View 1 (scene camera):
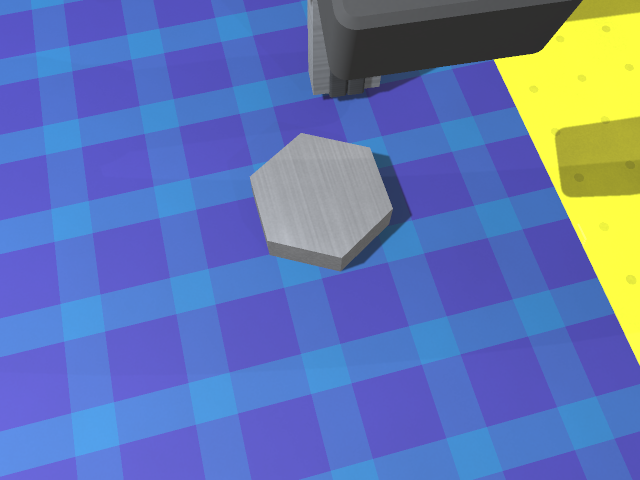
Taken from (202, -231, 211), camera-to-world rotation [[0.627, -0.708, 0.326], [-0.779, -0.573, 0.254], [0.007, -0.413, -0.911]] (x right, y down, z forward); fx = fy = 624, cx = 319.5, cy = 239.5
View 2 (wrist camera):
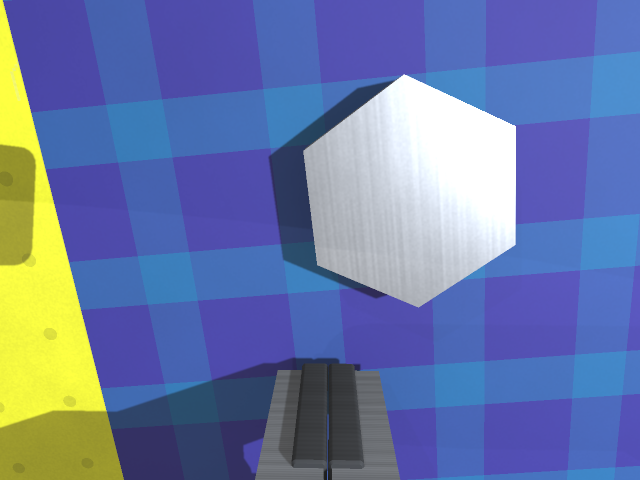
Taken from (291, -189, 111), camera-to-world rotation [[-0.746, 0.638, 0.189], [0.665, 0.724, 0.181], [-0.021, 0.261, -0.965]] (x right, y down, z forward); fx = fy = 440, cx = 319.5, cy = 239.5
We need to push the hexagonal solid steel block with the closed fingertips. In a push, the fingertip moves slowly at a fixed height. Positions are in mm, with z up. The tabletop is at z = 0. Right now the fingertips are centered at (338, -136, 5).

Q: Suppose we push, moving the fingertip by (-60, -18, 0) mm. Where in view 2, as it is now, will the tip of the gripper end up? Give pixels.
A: (466, 196)

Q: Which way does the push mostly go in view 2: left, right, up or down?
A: up

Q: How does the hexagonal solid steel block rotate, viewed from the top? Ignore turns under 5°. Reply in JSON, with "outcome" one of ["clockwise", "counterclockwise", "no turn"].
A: {"outcome": "counterclockwise"}

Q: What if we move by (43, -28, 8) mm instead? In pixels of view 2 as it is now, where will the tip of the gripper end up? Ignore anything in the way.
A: (136, 428)
